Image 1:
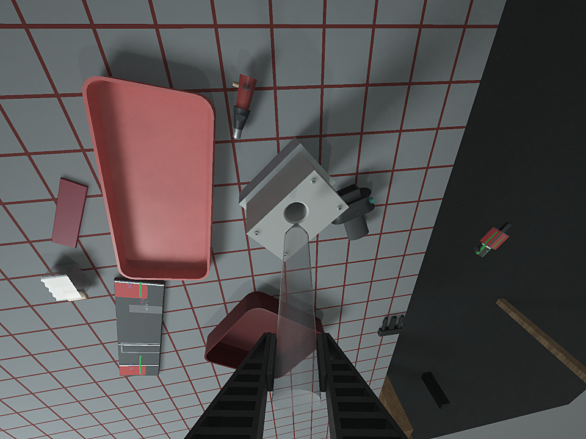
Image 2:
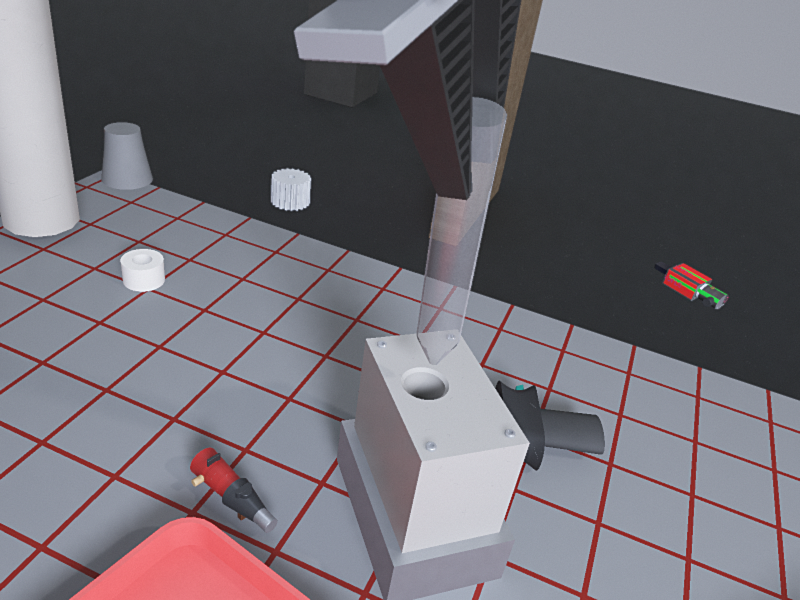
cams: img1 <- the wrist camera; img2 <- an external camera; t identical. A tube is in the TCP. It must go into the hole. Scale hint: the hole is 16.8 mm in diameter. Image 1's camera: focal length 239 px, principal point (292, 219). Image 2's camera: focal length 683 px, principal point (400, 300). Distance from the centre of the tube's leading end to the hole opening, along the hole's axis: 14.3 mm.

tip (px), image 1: (296, 225)
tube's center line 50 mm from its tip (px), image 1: (296, 277)
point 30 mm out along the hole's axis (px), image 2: (437, 323)
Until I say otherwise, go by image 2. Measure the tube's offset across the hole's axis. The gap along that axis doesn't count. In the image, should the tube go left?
Yes
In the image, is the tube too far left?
No
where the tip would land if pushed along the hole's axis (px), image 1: (293, 215)
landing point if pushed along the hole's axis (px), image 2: (427, 388)
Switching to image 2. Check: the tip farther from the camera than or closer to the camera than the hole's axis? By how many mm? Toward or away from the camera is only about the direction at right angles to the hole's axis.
closer, 3.0 mm
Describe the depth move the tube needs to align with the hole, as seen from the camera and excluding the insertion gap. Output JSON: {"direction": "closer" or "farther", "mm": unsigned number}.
{"direction": "farther", "mm": 3.0}
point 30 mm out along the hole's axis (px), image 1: (304, 234)
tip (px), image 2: (433, 361)
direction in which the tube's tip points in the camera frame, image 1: [0.01, -0.52, 0.85]
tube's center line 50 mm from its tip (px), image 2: (450, 263)
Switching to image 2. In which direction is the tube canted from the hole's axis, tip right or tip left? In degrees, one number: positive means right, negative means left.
1.2
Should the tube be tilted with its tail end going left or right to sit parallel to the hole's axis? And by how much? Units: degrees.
right, 1.2°
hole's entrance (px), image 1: (296, 212)
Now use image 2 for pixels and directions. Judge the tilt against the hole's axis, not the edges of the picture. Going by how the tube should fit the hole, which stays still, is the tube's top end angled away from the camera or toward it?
The top end is angled 10.4 degrees toward the camera.
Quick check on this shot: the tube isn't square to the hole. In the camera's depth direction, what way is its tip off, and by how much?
Away from the camera, 10.4°
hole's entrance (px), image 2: (425, 383)
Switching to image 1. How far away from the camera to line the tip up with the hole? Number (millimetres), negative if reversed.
-1.4
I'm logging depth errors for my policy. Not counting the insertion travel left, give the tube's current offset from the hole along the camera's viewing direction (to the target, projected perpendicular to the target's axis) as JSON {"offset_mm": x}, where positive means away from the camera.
{"offset_mm": 1.4}
